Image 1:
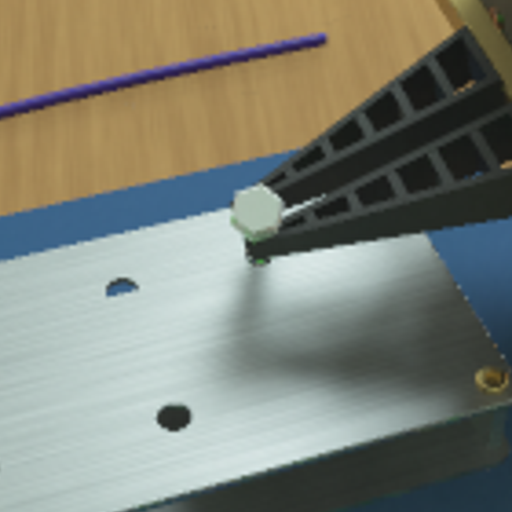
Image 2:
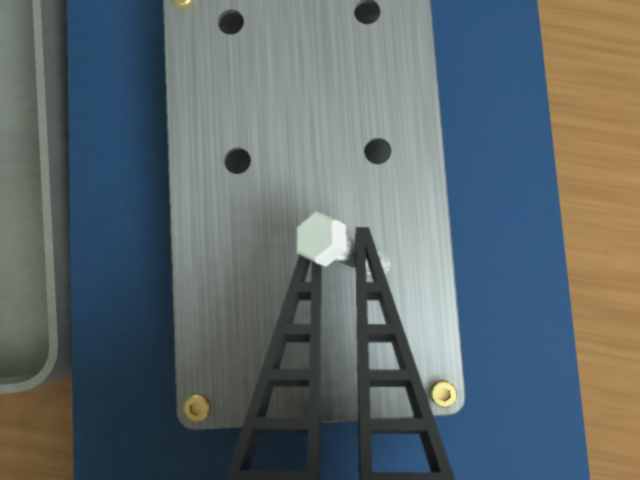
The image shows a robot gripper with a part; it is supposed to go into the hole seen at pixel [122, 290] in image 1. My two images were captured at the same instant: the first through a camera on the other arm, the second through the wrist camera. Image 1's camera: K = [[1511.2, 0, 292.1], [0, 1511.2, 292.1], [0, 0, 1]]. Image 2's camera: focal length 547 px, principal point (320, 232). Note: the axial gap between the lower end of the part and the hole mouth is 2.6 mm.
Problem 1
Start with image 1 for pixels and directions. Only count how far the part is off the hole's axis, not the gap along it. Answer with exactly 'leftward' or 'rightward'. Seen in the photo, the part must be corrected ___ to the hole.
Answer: leftward

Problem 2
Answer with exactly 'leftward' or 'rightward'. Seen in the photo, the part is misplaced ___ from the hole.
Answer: rightward

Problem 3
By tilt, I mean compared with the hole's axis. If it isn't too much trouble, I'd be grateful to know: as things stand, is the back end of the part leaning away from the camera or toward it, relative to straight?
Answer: Toward

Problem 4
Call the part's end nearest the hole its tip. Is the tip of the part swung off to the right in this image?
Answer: Yes.

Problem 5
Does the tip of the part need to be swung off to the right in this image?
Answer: No.

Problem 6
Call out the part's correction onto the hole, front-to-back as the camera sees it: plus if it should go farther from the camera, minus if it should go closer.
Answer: -6 mm

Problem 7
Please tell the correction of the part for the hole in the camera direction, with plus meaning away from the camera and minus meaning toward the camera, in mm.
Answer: -6 mm
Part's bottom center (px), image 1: (259, 254)
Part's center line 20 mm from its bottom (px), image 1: (257, 226)
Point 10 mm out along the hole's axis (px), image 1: (119, 255)
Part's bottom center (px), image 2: (379, 265)
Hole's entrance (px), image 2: (377, 151)
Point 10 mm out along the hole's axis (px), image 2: (380, 140)
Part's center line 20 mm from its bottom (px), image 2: (341, 248)
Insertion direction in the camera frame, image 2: [0.03, 0.10, 0.99]
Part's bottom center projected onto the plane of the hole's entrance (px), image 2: (378, 266)
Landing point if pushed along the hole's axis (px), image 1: (258, 263)
